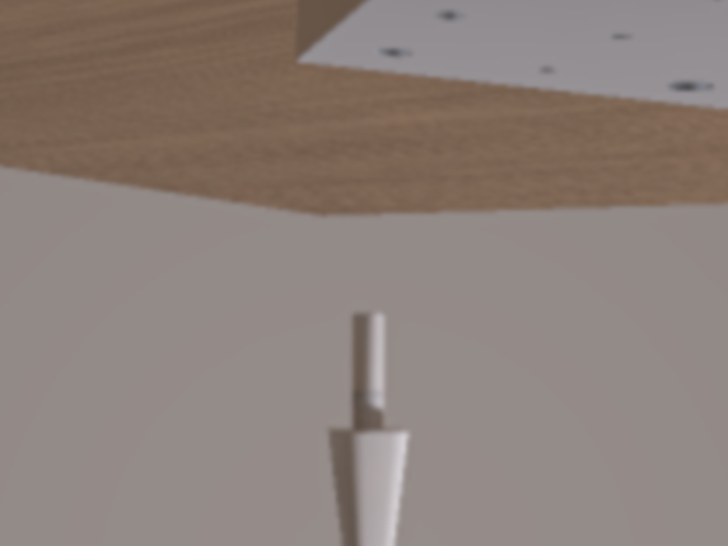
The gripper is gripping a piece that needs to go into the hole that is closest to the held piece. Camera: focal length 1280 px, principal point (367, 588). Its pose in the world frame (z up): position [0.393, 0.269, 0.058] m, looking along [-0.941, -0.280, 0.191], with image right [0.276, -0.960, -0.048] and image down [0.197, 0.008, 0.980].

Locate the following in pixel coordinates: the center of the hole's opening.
(394, 52)

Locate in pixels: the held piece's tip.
(367, 313)

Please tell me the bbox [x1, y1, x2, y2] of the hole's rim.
[376, 48, 412, 56]

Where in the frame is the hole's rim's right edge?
(412, 53)

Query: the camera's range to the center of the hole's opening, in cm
15.7 cm

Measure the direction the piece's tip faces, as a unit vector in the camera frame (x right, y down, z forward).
[0.00, -0.98, -0.19]

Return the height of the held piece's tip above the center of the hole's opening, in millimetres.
29

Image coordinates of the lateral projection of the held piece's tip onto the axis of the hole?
(381, 314)

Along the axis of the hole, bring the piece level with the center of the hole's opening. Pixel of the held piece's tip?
(379, 51)

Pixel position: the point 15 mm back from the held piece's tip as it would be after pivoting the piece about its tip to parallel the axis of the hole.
(361, 442)

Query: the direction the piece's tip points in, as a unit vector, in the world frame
[-0.01, 0.05, -1.00]

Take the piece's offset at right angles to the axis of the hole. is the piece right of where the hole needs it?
no

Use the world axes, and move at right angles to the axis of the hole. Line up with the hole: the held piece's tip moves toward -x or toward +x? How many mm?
0 mm
